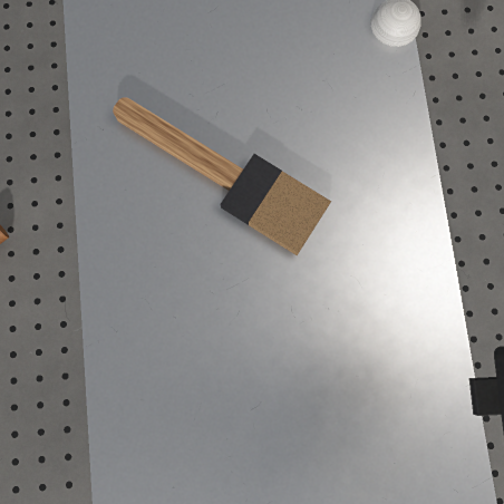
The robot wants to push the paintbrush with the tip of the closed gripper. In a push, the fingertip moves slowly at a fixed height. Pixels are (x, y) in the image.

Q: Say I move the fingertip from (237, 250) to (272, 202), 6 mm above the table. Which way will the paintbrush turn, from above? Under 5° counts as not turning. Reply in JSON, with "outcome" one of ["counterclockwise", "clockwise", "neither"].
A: {"outcome": "counterclockwise"}

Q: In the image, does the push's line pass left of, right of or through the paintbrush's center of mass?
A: Right of it

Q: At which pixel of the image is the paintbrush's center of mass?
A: (235, 179)

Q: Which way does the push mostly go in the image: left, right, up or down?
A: up
